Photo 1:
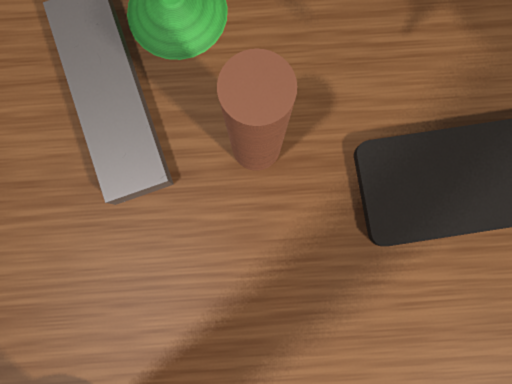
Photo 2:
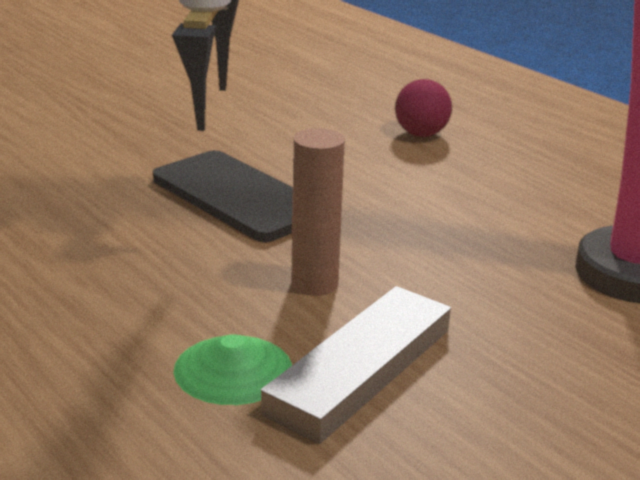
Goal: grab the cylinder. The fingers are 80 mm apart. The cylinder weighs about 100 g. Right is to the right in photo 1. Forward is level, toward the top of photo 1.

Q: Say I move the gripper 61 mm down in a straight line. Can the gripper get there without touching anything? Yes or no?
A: Yes
